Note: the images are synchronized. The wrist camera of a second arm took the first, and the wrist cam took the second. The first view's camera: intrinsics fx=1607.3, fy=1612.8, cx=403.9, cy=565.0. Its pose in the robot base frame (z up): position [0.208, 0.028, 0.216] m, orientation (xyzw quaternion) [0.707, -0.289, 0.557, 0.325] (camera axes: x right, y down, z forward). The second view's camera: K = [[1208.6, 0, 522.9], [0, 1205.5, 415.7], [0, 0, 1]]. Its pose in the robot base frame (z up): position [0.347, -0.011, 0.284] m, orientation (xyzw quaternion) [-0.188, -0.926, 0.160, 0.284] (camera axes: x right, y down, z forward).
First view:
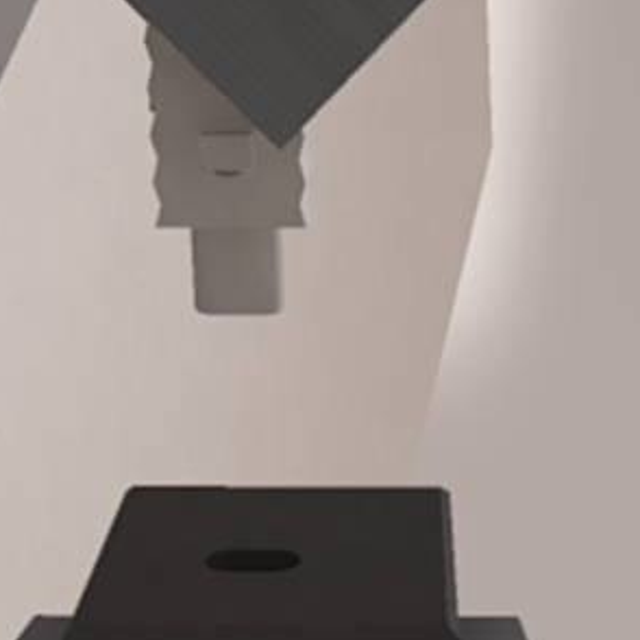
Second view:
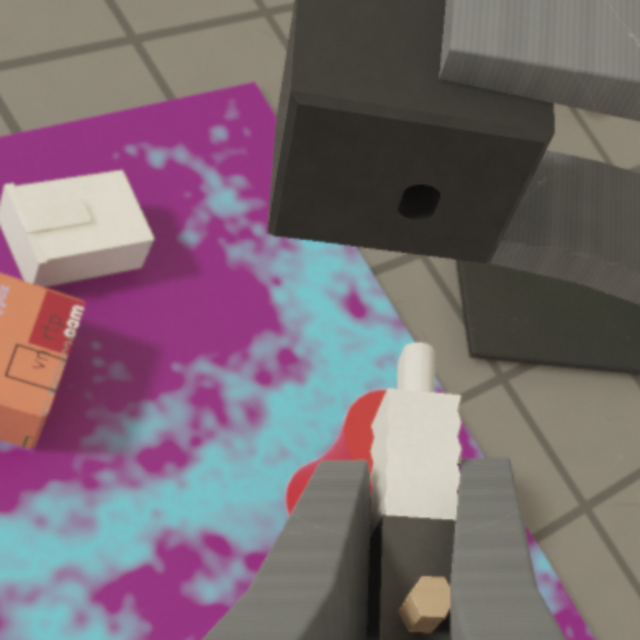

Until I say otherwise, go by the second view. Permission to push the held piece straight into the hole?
Yes. It's lined up and straight, so guide it straight in.

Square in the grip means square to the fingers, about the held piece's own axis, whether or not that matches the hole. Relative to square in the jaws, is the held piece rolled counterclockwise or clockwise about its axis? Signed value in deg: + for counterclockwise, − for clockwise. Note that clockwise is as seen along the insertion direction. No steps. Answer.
-16
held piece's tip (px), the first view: [239, 309]
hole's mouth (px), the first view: [252, 560]
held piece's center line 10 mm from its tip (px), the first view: [233, 155]
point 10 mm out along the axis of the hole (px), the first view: [247, 426]
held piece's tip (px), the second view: [416, 355]
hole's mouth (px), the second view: [419, 202]
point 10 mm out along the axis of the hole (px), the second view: [417, 284]
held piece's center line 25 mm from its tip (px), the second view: [411, 595]
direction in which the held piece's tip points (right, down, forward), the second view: [-0.02, -0.92, 0.39]
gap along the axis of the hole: 18.2 mm
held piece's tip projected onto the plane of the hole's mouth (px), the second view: [419, 203]
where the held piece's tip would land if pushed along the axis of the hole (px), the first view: [250, 560]
